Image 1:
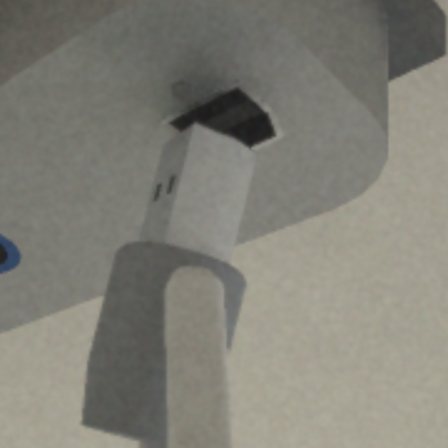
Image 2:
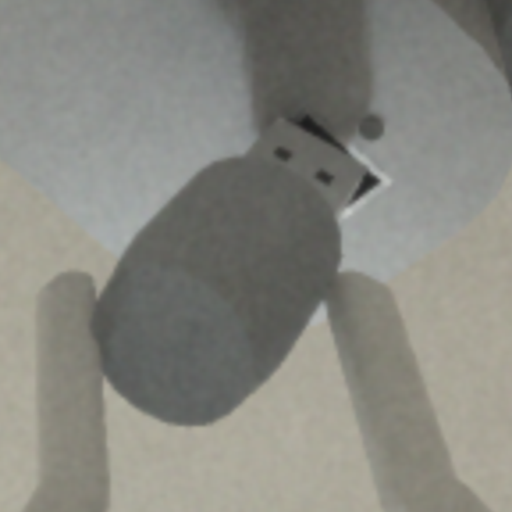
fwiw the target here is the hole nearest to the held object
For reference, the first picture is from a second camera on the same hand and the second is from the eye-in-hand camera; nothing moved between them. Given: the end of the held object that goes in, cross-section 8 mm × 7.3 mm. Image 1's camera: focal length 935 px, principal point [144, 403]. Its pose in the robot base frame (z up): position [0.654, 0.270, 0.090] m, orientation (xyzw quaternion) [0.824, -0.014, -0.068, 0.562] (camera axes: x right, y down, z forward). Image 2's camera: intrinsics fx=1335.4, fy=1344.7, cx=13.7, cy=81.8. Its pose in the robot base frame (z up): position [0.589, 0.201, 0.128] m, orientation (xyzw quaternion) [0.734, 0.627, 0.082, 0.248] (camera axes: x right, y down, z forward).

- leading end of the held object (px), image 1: [212, 145]
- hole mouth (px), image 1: [227, 126]
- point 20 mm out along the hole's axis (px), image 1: [213, 308]
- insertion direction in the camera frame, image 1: [0.10, -0.93, 0.36]
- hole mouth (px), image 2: [309, 176]
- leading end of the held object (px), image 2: [305, 176]
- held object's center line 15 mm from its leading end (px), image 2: [244, 252]
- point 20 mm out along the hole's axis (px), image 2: [308, 327]
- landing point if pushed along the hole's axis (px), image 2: [305, 162]
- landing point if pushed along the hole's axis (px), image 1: [213, 126]
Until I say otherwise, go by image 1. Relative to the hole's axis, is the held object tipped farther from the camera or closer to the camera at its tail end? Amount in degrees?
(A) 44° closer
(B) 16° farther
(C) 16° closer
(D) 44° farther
B
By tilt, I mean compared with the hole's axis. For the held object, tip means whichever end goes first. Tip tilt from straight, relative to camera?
16° toward the camera.
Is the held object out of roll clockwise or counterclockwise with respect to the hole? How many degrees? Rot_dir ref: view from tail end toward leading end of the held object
23° counterclockwise
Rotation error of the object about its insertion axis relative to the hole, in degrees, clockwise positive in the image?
-23
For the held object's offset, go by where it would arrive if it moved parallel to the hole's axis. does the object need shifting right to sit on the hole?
yes
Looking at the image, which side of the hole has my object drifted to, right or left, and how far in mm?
Left, 1.3 mm
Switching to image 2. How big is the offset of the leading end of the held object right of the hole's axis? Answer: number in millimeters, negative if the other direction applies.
-0.3
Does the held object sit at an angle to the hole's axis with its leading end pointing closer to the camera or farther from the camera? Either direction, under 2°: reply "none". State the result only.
farther
